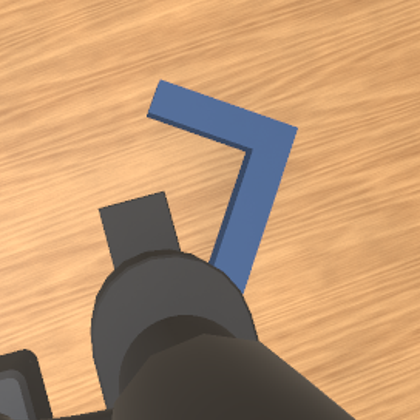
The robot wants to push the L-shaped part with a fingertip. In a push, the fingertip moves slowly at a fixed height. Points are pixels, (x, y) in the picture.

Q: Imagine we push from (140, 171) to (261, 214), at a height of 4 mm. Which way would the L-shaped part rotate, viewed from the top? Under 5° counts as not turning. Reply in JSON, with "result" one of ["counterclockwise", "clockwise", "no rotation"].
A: {"result": "counterclockwise"}
